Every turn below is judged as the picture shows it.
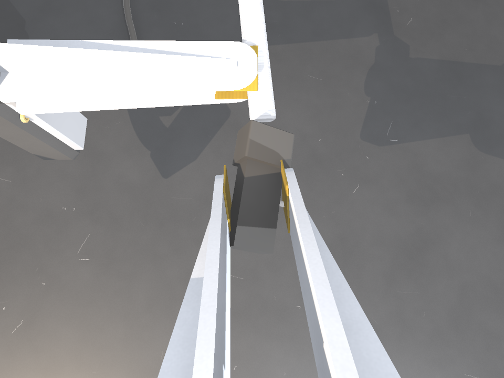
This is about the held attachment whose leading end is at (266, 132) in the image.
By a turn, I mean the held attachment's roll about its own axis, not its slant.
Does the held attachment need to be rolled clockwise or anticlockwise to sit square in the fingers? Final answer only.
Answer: Anticlockwise
